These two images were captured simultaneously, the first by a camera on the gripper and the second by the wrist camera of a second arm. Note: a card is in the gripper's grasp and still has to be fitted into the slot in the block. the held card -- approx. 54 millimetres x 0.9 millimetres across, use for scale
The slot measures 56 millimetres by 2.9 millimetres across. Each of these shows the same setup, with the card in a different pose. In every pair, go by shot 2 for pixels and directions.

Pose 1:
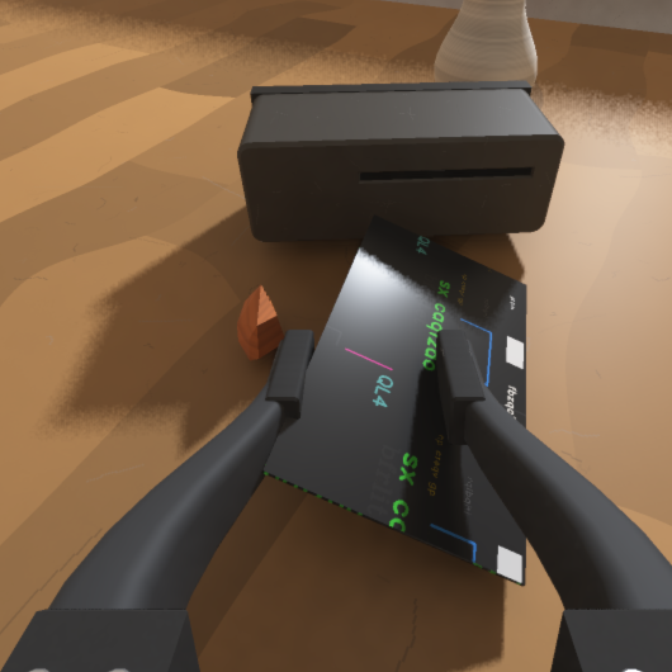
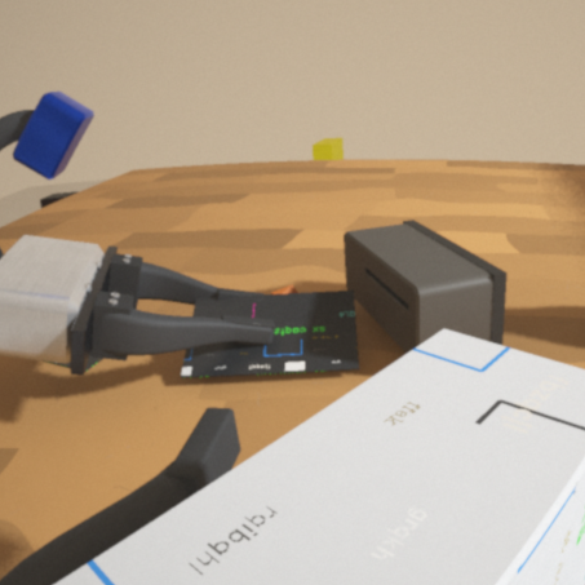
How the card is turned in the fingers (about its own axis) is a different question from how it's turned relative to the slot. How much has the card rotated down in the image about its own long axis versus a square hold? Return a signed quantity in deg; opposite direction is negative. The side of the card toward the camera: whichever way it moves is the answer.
21

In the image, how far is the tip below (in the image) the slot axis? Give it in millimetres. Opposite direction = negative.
16.5

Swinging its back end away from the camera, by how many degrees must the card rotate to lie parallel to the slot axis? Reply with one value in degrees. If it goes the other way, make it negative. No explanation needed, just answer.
-15

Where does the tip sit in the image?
(356, 327)

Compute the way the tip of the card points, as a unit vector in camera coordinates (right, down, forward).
[0.99, -0.05, 0.14]

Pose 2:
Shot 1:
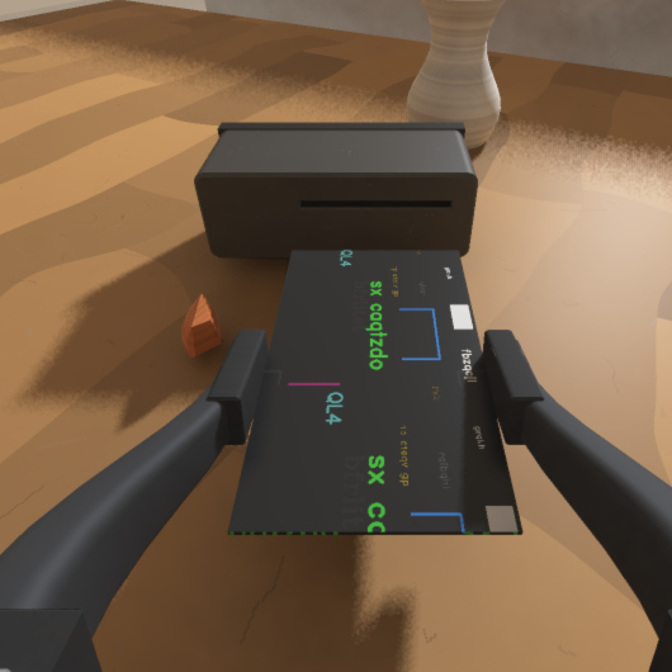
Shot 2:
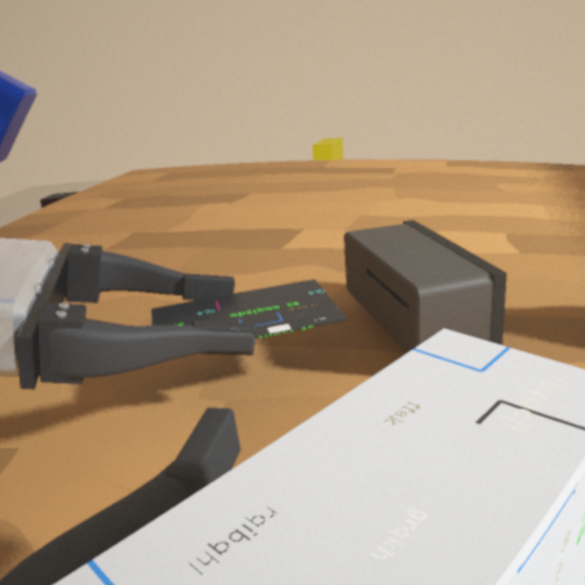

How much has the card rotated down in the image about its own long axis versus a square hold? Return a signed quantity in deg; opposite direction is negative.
0

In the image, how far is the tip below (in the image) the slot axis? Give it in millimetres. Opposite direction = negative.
0.0

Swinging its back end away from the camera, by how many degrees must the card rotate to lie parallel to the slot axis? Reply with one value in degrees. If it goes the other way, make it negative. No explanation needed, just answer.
0

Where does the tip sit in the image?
(330, 297)

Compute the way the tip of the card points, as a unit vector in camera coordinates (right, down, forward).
[0.90, -0.18, 0.40]

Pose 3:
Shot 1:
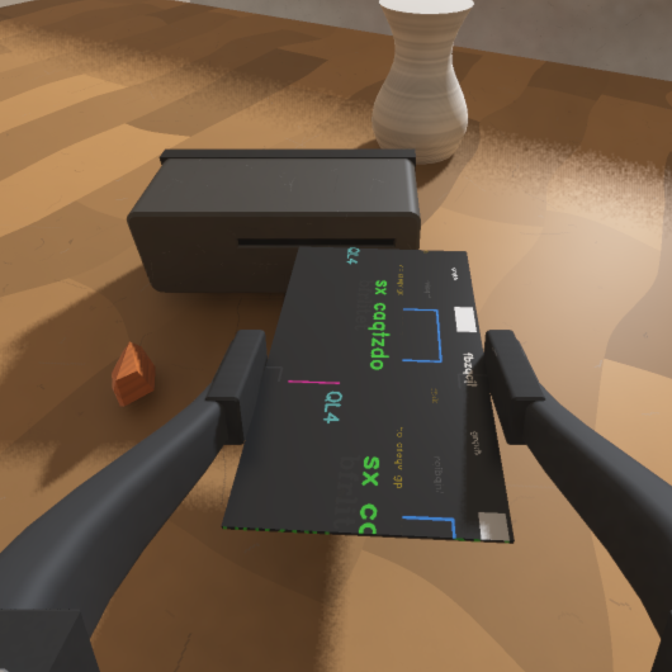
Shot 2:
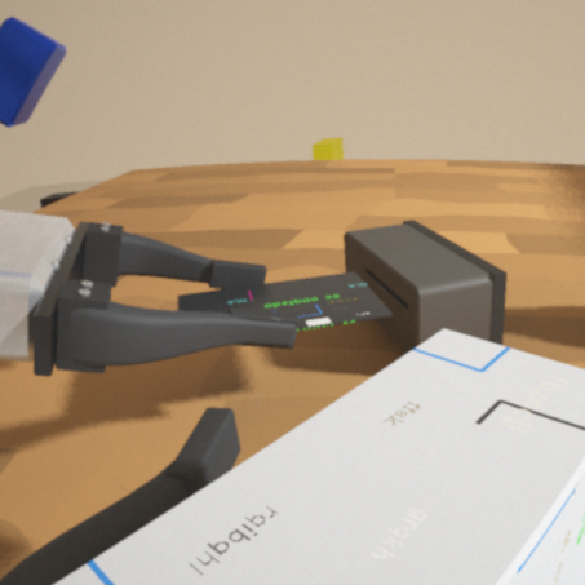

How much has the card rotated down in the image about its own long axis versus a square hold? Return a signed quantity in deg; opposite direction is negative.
0

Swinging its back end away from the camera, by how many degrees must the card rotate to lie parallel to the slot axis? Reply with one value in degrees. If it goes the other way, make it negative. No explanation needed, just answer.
-2

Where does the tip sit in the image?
(372, 291)

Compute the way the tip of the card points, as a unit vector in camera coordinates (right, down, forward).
[0.92, -0.14, 0.37]
